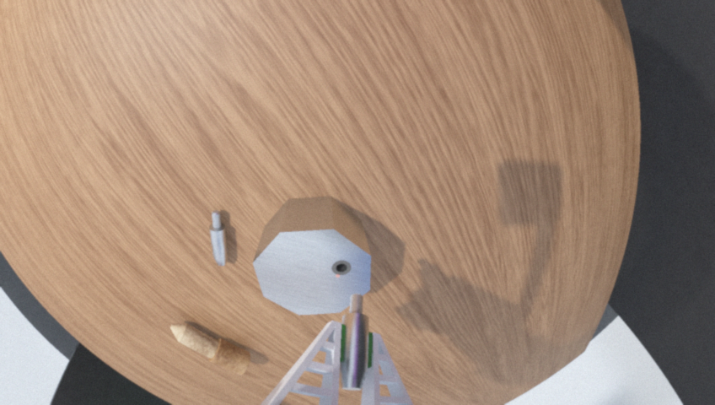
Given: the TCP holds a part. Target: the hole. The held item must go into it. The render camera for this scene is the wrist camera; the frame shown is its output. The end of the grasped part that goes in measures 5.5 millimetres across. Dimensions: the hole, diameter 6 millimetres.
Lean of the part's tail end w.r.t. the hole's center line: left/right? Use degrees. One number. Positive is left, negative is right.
11
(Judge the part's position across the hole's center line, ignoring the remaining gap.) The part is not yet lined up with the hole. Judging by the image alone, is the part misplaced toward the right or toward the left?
Toward the right
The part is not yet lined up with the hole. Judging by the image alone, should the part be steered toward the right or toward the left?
Toward the left
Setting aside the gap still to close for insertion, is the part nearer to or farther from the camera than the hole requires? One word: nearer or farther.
nearer
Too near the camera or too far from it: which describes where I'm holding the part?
Too near the camera.
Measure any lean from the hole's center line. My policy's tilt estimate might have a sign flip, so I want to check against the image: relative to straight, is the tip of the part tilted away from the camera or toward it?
The tip is tilted toward the camera.
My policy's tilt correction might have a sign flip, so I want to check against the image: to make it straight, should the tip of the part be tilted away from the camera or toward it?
The tip should be tilted away from the camera.
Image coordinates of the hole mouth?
x=341, y=267
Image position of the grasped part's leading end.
x=357, y=295
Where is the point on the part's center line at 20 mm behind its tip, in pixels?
x=354, y=338
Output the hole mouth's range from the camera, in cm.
13.9 cm
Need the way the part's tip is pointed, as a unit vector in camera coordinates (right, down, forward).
[0.05, -0.65, 0.76]
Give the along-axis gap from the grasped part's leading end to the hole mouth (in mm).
26.7 mm
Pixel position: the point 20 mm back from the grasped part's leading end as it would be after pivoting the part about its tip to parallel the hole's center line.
x=363, y=332
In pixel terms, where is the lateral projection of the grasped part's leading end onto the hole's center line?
x=346, y=306
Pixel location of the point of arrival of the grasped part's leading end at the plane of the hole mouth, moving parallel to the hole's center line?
x=350, y=257
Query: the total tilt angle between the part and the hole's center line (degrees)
17 degrees
